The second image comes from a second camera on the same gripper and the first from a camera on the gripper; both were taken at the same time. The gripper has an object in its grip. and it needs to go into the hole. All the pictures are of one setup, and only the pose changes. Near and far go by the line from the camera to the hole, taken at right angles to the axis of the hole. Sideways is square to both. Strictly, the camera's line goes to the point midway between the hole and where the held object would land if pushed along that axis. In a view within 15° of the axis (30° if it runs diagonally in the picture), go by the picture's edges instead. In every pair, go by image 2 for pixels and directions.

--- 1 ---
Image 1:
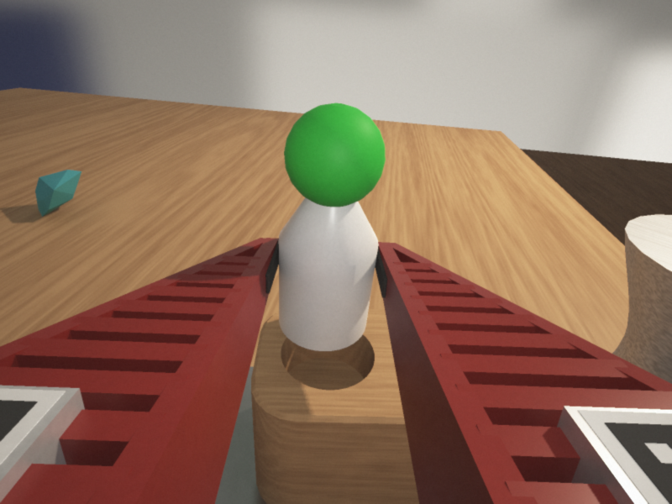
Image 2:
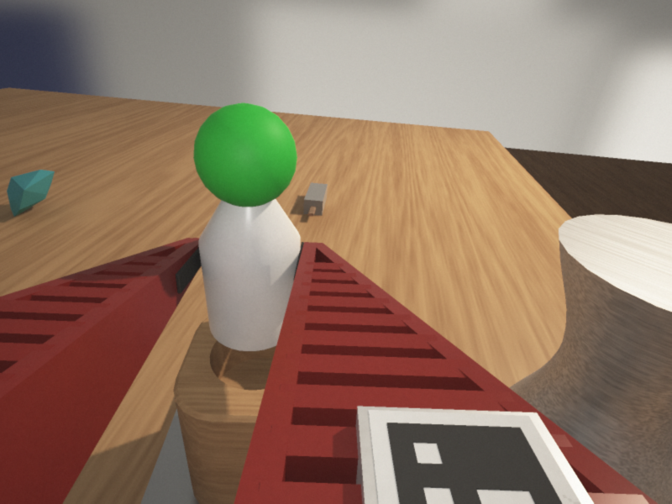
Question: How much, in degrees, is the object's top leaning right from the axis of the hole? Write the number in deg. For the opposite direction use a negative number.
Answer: 0

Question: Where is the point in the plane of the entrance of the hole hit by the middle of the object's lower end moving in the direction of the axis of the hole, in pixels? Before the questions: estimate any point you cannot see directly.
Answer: (255, 336)

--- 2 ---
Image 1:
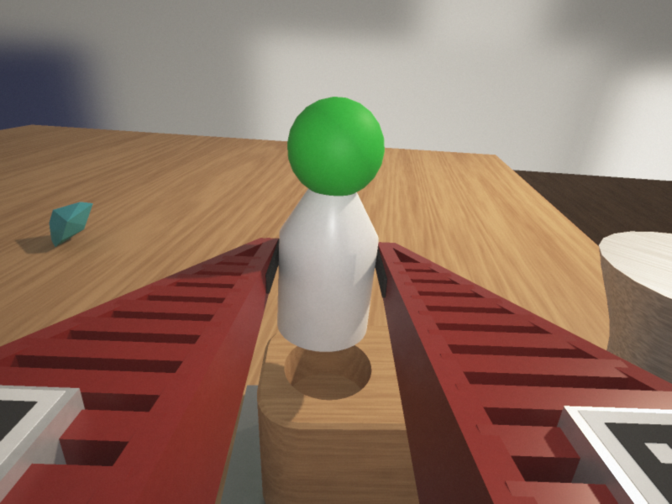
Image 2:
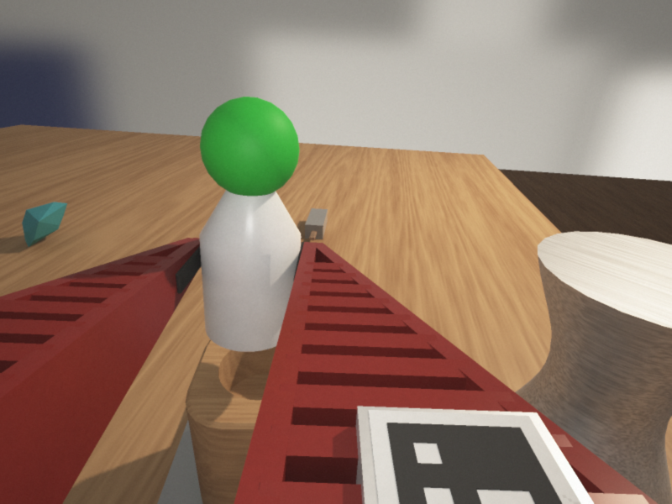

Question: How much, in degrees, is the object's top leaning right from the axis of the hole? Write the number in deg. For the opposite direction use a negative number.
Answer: 3

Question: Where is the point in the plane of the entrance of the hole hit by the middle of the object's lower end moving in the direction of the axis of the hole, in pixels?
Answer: (254, 370)

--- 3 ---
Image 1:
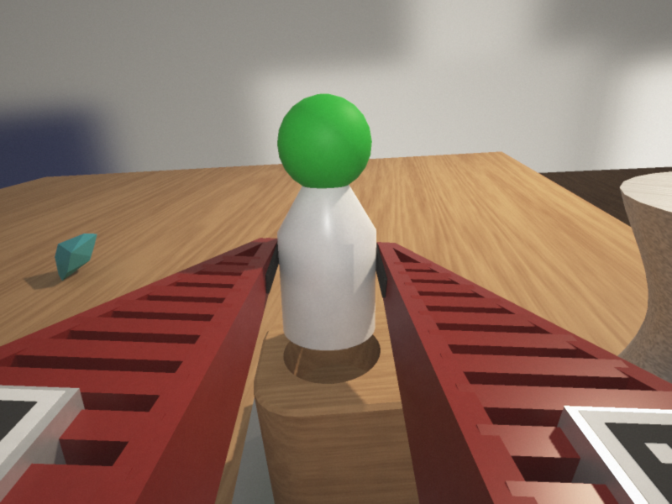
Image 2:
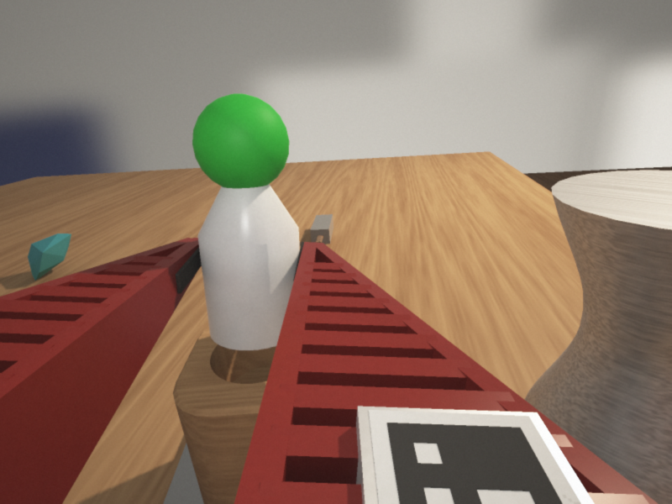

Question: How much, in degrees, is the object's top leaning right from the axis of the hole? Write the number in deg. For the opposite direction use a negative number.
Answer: 4

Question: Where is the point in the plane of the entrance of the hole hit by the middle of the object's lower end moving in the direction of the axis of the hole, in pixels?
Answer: (260, 344)

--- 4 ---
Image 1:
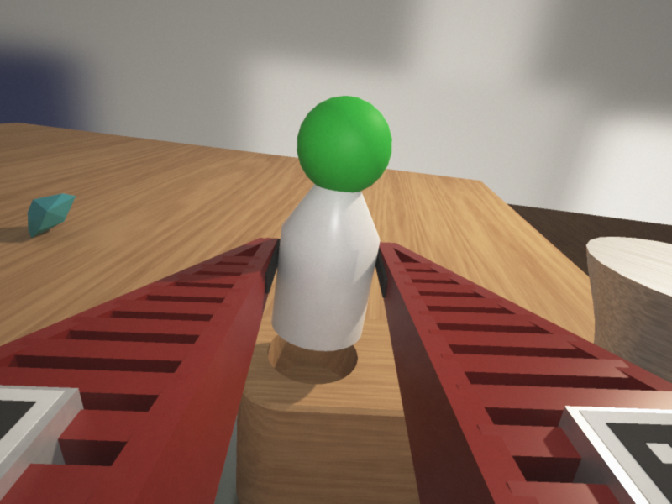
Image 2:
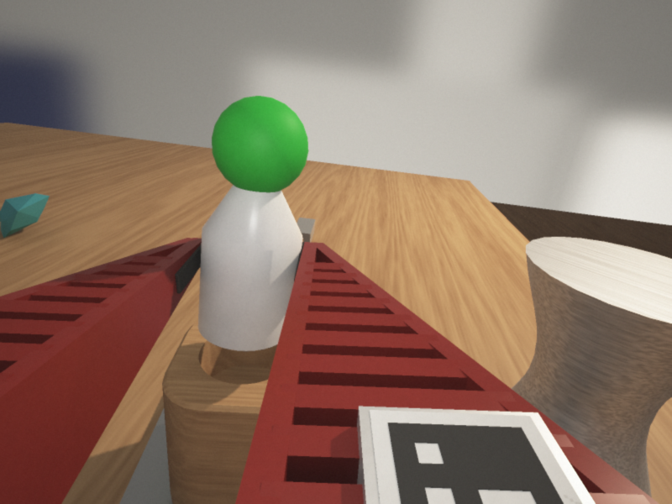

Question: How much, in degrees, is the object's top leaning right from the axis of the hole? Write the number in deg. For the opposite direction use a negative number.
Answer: 3

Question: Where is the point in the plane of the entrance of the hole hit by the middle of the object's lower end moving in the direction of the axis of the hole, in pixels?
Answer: (244, 358)

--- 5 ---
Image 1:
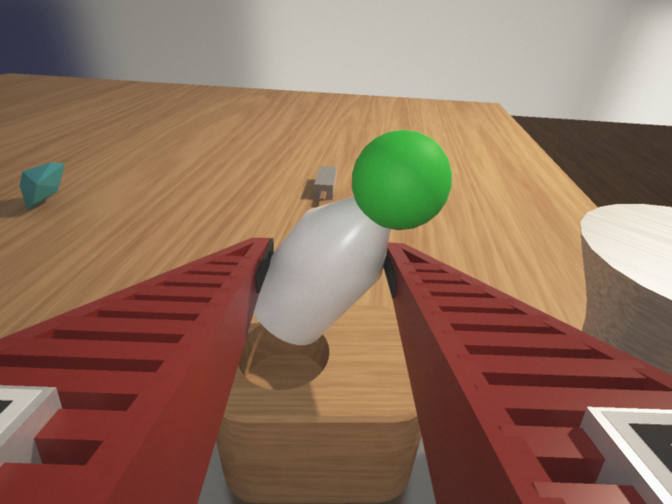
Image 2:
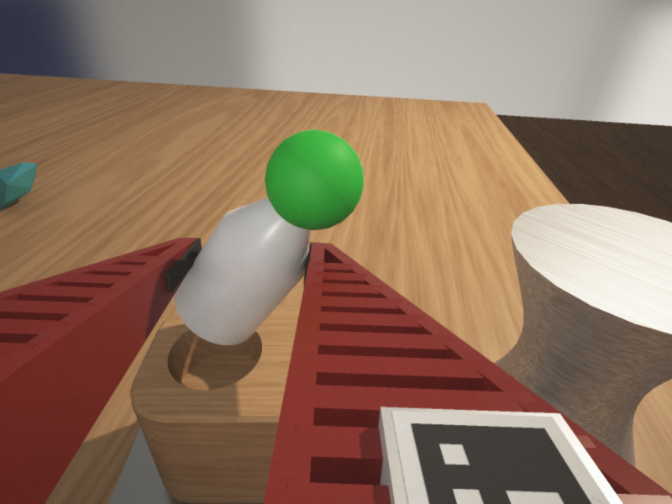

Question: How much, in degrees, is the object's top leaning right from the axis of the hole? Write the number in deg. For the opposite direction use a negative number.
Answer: 31

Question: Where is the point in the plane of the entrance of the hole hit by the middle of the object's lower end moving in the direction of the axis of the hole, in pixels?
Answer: (222, 337)

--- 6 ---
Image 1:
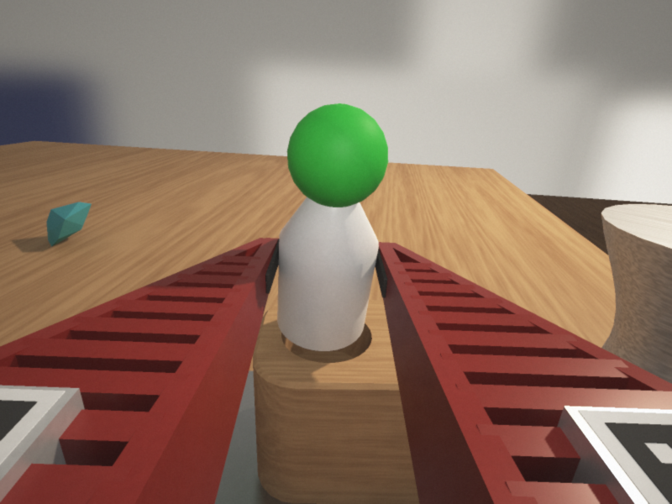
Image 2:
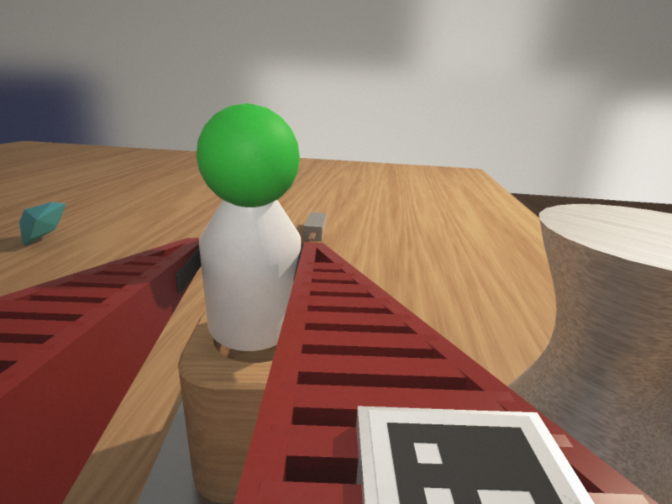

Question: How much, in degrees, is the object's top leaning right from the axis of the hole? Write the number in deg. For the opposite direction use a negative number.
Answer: 1

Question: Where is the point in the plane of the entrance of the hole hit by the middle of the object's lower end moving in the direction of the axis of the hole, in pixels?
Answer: (253, 333)
